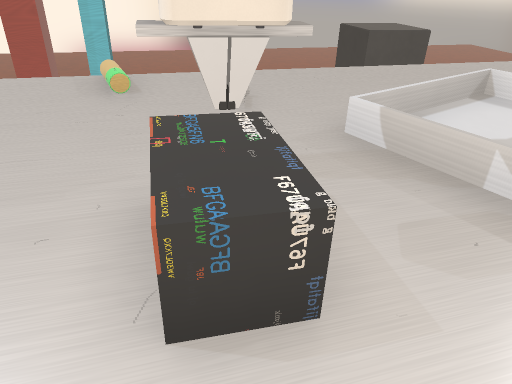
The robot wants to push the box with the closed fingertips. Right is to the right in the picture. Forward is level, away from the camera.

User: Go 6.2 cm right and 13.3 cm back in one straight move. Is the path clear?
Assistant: No.
